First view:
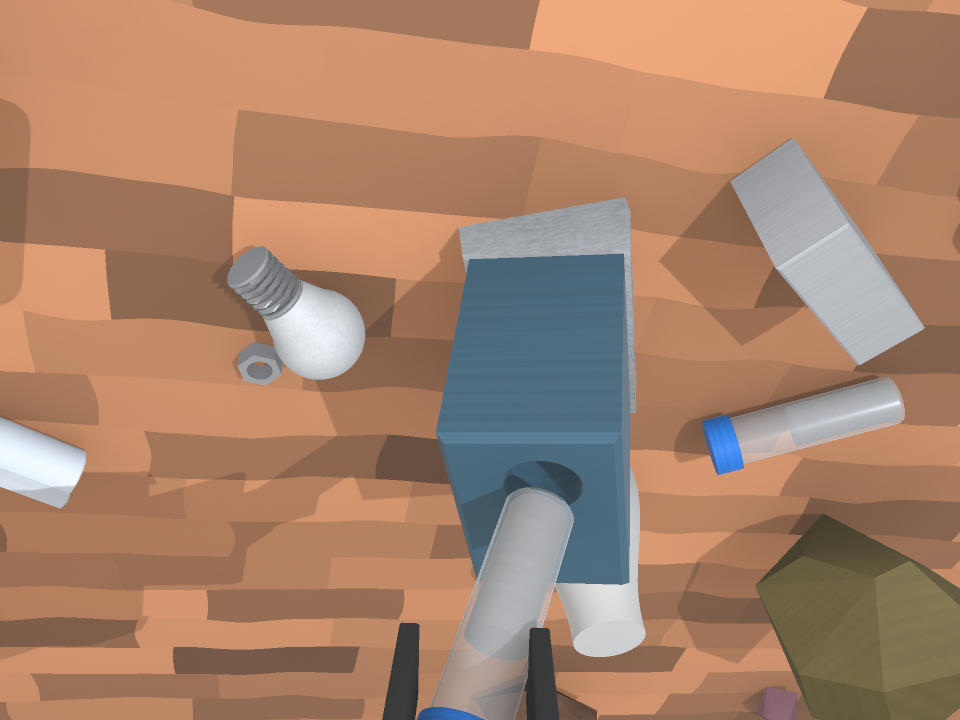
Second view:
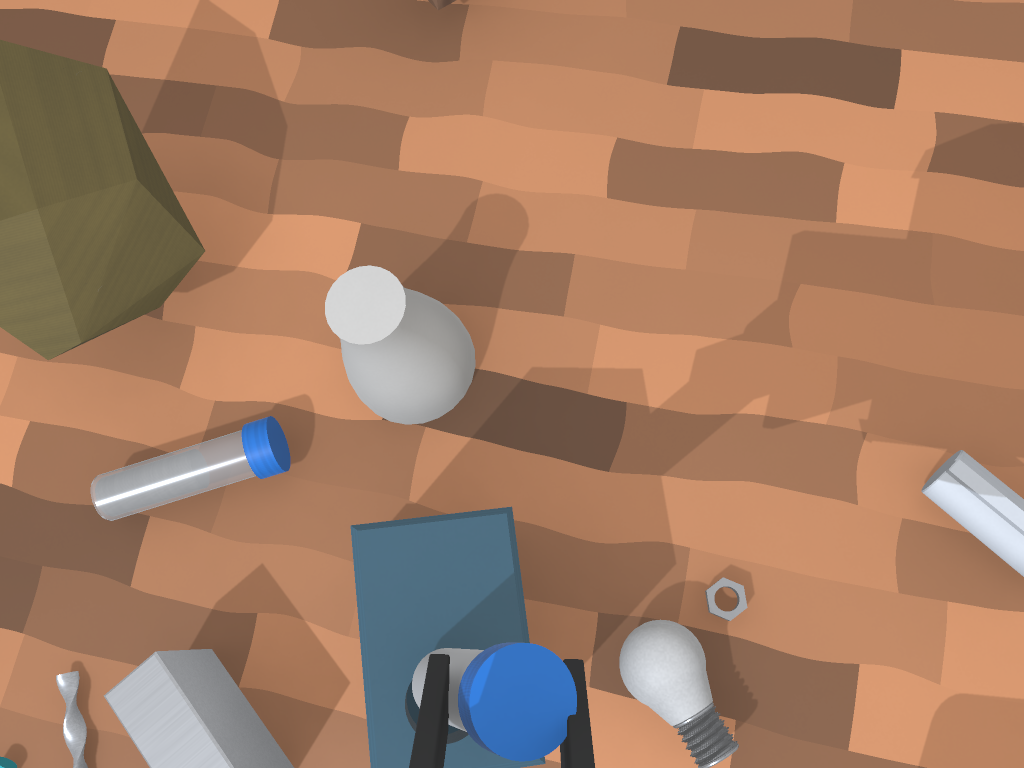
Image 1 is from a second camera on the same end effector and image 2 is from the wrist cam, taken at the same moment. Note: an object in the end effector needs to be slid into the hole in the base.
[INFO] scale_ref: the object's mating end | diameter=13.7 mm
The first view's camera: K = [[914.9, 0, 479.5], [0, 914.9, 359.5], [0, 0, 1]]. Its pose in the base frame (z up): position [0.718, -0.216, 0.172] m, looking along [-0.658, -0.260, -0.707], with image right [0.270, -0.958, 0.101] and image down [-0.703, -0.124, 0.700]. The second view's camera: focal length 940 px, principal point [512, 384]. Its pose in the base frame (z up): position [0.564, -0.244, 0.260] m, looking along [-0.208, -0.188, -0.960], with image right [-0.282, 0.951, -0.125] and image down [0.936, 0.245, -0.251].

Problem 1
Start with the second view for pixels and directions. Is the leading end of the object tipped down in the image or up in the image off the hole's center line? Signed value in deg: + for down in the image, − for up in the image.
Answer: -1
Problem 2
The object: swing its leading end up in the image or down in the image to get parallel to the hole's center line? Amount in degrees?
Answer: down, 1°
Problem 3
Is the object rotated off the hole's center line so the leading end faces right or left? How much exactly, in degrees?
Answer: left, 11°
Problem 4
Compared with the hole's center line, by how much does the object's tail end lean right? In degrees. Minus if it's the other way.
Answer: 11
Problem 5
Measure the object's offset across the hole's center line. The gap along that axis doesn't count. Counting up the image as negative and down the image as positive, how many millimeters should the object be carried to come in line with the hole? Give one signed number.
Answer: +4 mm
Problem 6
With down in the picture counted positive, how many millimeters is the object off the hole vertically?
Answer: -4 mm
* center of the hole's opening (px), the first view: [542, 485]
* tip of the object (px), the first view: [540, 507]
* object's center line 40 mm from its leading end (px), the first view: [477, 698]
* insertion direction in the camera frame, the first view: [0.12, -0.72, 0.68]
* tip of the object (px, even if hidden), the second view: [445, 683]
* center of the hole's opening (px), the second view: [444, 702]
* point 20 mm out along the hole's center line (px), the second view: [446, 707]
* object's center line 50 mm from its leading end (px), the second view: [517, 699]
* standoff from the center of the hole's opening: 3 mm
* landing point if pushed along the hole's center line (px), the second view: [444, 683]
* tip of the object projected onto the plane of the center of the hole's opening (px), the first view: [541, 496]
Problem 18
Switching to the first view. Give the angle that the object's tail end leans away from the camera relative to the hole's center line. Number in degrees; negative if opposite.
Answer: -1
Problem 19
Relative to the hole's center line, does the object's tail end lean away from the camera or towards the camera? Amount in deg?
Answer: towards, 1°
